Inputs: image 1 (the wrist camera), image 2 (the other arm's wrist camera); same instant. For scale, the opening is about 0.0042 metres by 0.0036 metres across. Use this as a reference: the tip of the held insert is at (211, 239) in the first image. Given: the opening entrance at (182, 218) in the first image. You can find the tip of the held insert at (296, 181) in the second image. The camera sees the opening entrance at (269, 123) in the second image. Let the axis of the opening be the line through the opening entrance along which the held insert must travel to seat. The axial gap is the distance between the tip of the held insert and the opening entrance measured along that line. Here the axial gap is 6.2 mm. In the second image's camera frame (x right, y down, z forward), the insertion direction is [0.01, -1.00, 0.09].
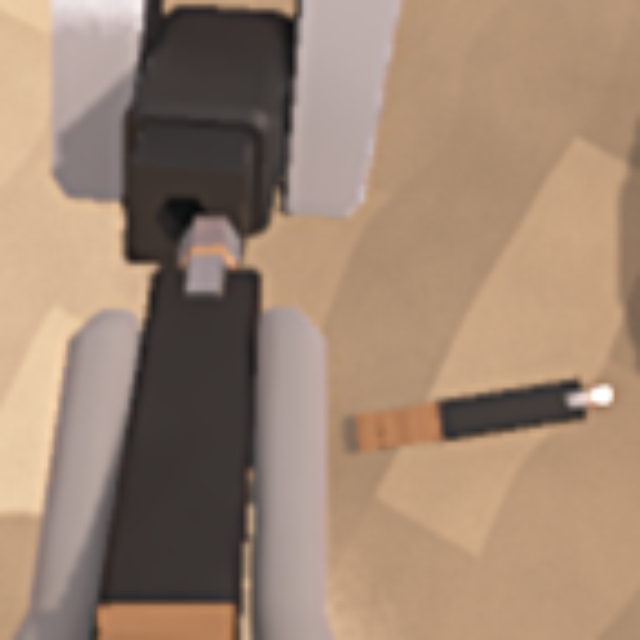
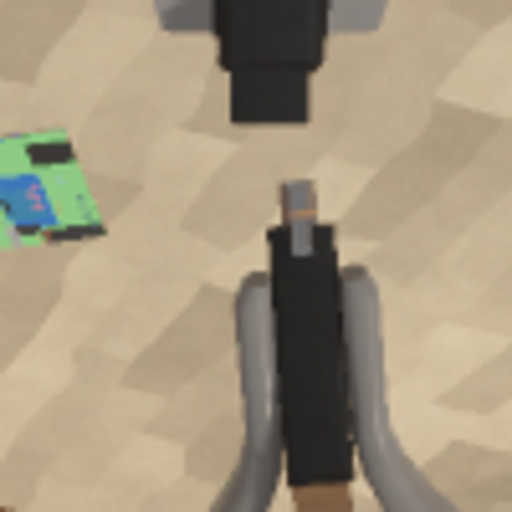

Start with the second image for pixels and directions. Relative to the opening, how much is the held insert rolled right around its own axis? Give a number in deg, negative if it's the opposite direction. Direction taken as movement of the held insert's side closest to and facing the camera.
-2
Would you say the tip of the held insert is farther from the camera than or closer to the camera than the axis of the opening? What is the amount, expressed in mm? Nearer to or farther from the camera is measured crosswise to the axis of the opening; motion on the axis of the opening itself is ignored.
2.6 mm closer
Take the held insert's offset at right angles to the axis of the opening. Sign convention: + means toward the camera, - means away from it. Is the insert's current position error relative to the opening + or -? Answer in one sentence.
The error is +.
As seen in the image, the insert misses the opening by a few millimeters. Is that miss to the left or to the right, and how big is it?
To the right, 3.0 mm
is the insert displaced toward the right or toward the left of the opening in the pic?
toward the right
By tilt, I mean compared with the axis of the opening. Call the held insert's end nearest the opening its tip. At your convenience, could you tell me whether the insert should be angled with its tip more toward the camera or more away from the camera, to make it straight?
Away
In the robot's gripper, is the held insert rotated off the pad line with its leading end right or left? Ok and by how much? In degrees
0°
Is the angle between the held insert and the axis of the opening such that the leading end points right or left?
left
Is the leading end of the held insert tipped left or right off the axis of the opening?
left
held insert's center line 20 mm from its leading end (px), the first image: (186, 458)
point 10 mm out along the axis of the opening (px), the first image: (157, 304)
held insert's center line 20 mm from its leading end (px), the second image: (311, 368)
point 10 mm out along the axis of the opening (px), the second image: (269, 215)
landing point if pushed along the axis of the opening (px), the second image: (297, 122)
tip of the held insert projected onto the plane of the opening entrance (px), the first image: (224, 189)
